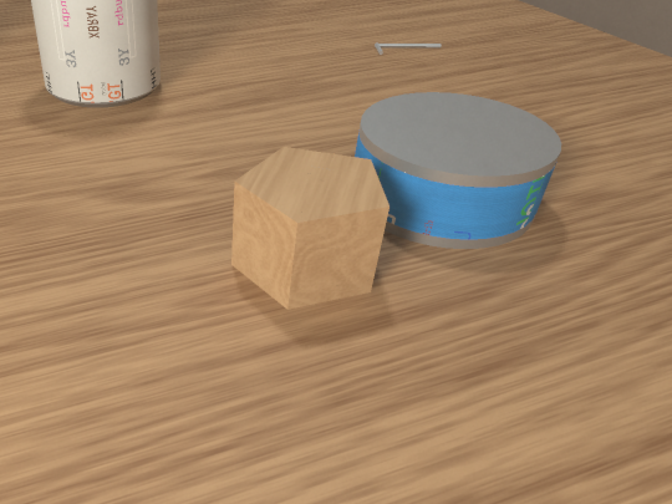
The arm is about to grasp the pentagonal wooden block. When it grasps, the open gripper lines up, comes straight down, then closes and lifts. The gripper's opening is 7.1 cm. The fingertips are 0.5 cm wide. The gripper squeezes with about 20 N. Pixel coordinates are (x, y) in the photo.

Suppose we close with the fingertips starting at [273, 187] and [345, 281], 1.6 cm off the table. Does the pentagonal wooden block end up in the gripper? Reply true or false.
true
